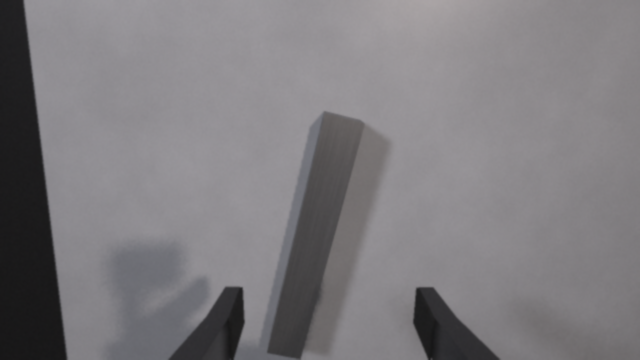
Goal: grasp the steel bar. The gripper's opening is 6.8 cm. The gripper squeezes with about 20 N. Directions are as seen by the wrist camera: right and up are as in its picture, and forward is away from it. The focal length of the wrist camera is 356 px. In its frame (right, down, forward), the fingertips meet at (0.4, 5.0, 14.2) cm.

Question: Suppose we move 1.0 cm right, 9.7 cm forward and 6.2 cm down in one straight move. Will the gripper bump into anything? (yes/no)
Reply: no

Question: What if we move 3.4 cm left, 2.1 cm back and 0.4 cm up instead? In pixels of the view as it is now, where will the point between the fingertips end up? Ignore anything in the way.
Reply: (232, 314)

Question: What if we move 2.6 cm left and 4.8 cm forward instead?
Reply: (278, 273)

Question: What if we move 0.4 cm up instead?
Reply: (329, 296)

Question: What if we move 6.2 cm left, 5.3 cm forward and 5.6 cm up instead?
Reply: (214, 169)
